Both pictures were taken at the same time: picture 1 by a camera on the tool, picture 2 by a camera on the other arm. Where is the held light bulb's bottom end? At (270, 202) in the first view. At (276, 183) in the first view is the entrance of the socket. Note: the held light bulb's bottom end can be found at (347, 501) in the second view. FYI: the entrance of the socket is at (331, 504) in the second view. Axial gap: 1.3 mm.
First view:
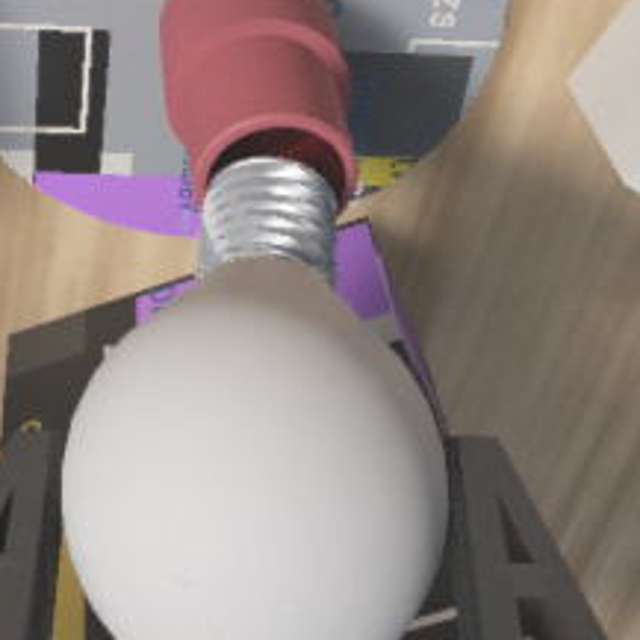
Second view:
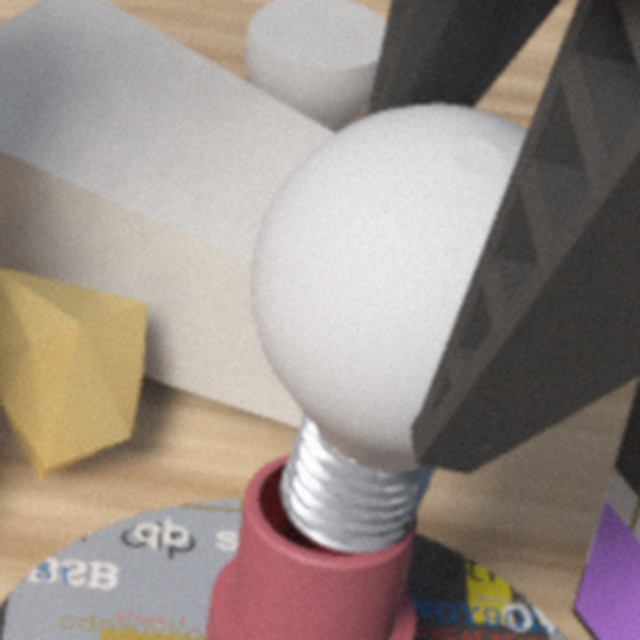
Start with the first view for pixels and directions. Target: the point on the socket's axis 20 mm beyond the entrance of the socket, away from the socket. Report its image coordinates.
(305, 327)
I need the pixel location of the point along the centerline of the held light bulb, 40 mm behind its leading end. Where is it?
(248, 572)
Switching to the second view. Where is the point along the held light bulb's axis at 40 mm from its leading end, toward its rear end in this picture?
(451, 223)
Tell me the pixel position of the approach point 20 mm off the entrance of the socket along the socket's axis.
(358, 351)
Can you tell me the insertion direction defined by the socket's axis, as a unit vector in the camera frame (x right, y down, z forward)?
[-0.02, 0.76, 0.65]
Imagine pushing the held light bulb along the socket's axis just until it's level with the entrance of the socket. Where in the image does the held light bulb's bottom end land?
(345, 510)
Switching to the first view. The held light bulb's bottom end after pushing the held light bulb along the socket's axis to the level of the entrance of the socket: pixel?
(268, 194)
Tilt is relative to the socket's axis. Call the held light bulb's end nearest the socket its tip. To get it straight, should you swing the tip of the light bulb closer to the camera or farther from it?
farther
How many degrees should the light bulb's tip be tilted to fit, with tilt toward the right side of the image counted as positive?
-10.2°
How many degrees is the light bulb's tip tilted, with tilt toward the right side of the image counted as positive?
10.2°
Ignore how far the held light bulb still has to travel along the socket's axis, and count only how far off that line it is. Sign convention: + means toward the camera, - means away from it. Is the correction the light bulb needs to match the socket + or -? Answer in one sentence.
The correction is +.
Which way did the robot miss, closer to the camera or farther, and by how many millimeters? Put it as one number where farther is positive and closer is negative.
+1.2 mm
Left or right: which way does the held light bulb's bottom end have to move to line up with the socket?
right
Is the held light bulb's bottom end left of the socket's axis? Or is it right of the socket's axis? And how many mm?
left, 1.0 mm
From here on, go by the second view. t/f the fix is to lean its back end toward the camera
false
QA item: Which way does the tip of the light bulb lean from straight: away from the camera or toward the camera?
The tip leans 8.4° away from the camera.
